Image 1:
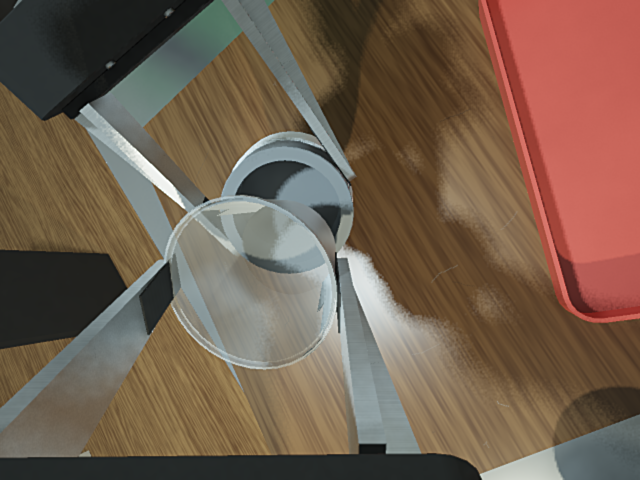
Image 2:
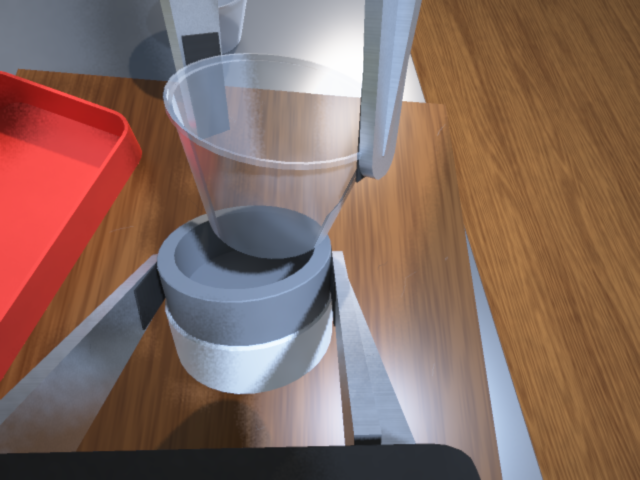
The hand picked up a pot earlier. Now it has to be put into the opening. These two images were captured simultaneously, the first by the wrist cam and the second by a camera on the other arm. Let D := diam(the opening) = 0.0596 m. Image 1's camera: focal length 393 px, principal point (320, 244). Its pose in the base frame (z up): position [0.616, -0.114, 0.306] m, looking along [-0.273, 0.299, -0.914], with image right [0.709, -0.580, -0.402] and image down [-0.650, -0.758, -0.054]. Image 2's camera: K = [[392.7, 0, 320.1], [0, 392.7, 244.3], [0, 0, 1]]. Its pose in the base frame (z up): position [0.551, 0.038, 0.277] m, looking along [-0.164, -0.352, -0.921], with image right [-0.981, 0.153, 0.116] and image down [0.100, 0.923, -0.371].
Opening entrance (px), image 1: (286, 214)
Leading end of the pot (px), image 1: (287, 249)
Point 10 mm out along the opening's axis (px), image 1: (285, 220)
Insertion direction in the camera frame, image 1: [0.00, -0.39, 0.92]
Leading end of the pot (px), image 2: (271, 213)
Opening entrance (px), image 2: (246, 244)
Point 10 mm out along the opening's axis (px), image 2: (244, 224)
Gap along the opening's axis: 7.5 mm
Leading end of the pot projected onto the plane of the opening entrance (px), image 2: (272, 227)
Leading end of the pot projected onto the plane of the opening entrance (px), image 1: (288, 244)
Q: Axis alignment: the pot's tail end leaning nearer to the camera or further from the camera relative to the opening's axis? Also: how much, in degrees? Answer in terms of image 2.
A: 14 degrees nearer
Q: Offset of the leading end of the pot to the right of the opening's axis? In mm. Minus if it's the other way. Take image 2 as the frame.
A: 12.1
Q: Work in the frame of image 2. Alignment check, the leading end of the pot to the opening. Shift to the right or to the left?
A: Left
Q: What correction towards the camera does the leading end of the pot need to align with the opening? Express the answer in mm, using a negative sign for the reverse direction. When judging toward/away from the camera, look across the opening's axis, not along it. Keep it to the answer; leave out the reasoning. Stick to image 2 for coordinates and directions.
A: 12.7
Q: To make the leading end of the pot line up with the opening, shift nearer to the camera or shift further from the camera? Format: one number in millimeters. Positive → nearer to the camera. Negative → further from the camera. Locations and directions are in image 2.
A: 12.7
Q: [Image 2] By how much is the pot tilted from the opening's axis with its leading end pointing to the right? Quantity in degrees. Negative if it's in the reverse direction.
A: -6
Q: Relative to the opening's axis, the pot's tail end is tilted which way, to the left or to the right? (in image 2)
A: Right
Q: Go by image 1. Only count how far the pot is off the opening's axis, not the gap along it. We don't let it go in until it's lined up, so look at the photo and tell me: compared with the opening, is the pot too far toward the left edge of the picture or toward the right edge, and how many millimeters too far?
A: Toward the right edge, 4.0 mm
